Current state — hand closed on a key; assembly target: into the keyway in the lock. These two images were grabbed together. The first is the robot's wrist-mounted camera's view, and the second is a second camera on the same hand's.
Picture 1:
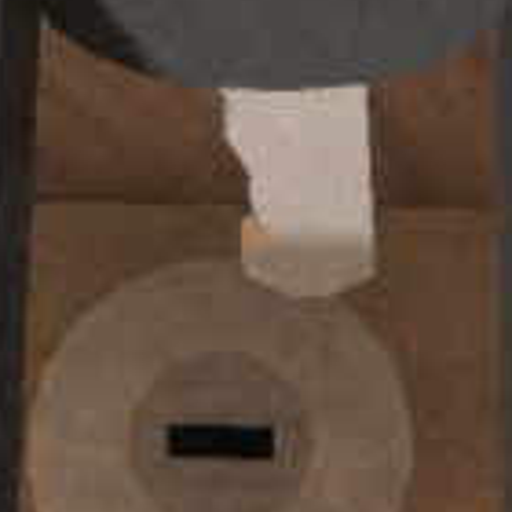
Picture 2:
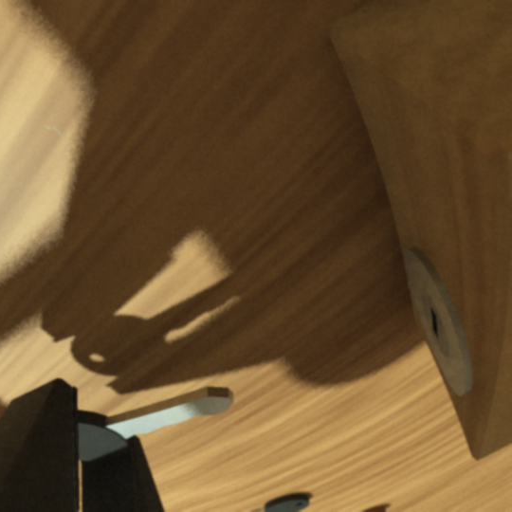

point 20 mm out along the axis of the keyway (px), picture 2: (339, 367)
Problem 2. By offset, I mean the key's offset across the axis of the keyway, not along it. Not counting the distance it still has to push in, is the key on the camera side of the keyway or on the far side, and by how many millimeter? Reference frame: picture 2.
On the camera side, 4.9 mm.
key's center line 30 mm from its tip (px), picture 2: (104, 431)
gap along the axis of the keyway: 40.2 mm
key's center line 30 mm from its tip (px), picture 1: (278, 21)
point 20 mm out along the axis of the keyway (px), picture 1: (216, 367)
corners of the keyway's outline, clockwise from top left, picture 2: (430, 305), (436, 315), (438, 339), (433, 329)
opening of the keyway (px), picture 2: (434, 322)
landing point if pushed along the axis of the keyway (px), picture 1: (295, 449)
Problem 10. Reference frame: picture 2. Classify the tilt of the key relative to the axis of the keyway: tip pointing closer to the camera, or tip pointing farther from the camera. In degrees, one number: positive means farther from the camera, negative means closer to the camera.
-5
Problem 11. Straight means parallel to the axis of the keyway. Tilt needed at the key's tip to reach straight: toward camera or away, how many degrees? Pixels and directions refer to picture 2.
Away, 5°
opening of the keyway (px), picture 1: (220, 442)
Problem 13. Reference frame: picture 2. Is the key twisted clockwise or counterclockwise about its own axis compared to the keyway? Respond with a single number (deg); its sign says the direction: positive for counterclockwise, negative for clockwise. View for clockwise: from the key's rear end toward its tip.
0
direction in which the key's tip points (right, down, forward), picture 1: [0.05, 0.46, 0.89]
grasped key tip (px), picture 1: (308, 277)
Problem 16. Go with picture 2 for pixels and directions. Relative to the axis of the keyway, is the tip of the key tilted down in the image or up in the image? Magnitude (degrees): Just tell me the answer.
down, 1°
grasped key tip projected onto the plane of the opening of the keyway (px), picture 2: (434, 307)
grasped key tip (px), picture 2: (230, 395)
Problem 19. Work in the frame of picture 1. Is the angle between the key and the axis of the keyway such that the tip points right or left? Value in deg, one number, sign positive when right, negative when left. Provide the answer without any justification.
+4
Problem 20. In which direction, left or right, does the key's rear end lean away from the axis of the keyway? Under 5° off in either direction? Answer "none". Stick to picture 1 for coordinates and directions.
none
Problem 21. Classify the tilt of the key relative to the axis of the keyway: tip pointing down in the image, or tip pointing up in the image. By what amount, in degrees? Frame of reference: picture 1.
down, 4°
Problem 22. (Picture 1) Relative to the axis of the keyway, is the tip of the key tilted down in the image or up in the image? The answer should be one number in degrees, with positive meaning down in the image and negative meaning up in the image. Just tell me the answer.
+4
